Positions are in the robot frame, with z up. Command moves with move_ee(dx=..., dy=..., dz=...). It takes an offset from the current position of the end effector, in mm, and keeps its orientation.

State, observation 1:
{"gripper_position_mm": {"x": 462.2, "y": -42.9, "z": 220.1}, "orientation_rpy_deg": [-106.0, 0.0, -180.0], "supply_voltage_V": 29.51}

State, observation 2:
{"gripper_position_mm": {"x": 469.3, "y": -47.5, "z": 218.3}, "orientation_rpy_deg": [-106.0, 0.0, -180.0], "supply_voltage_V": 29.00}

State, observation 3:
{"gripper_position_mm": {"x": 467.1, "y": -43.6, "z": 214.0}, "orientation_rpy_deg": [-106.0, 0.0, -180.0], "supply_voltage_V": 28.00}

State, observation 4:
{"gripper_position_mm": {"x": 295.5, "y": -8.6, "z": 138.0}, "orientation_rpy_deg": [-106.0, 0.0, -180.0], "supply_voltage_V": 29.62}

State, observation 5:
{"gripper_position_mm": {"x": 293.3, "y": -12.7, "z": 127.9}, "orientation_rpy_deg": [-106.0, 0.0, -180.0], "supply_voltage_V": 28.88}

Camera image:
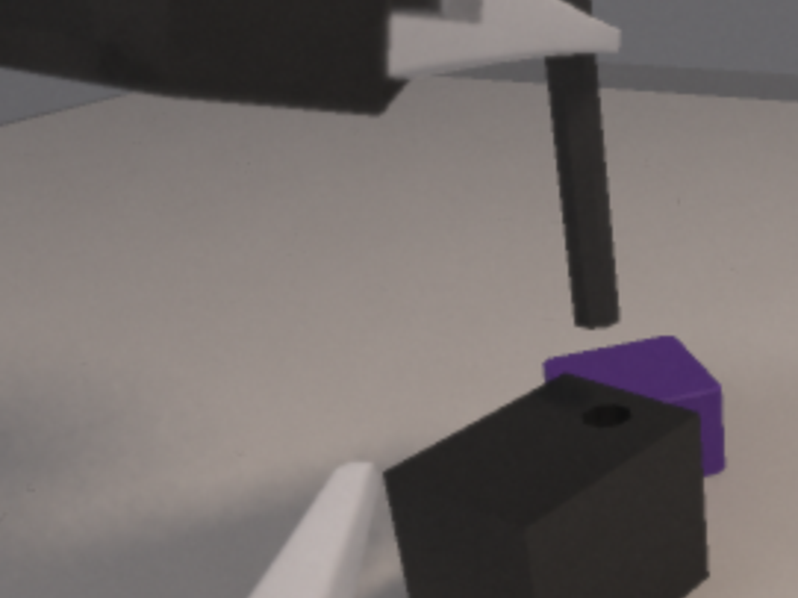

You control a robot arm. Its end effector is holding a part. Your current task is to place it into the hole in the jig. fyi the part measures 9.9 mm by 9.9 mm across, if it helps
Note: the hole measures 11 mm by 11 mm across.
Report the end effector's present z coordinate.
127.9
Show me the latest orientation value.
[-106.0, 0.0, -180.0]
